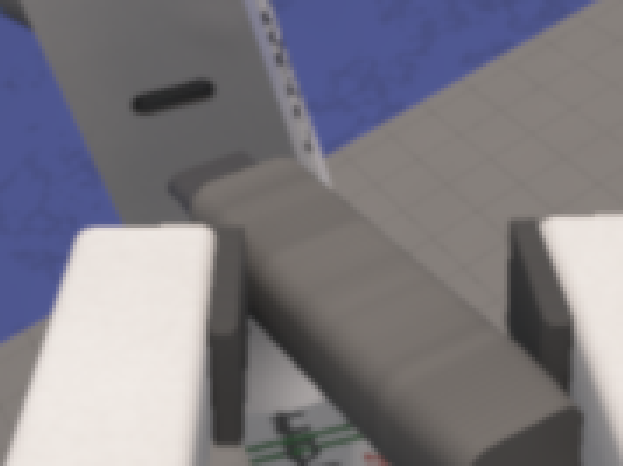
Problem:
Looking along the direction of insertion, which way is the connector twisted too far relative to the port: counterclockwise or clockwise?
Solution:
clockwise
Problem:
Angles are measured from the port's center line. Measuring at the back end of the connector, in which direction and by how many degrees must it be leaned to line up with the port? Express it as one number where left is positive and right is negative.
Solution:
+27°
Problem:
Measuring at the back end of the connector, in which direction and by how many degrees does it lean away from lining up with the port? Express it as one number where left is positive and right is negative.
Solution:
-27°
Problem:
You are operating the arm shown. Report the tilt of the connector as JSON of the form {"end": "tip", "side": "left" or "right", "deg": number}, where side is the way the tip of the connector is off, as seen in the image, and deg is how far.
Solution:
{"end": "tip", "side": "left", "deg": 27}
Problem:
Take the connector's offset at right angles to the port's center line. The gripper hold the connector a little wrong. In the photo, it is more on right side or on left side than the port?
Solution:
Right side
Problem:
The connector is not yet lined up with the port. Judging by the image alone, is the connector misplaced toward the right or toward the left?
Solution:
Toward the right
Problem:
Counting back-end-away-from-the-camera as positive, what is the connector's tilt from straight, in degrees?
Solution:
-9 degrees
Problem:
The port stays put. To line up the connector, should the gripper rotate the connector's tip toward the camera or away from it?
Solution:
Rotate the tip 9° toward the camera.
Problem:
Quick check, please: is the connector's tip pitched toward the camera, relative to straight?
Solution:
No
